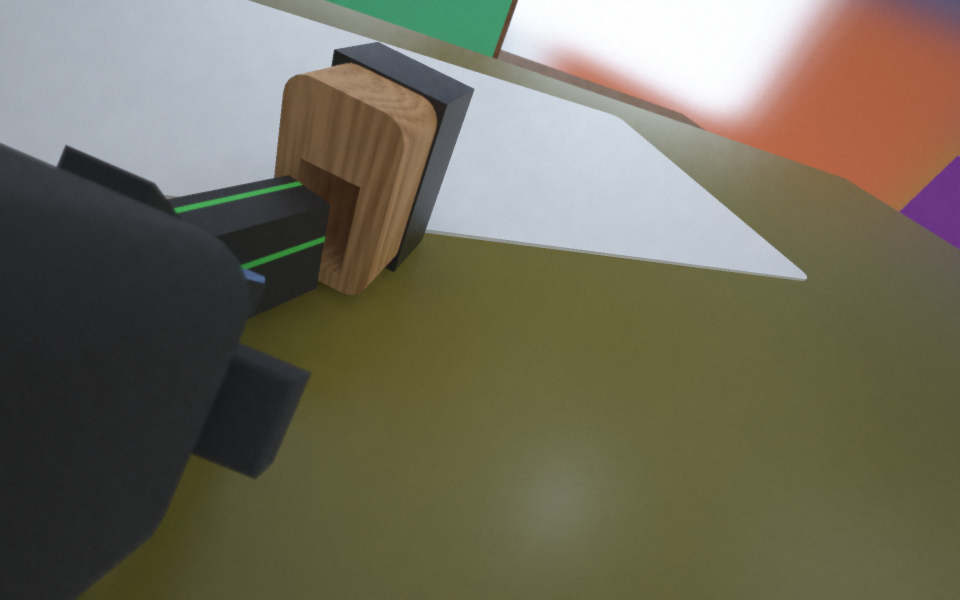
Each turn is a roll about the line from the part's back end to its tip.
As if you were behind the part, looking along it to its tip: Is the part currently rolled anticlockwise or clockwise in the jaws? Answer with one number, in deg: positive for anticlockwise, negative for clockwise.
2
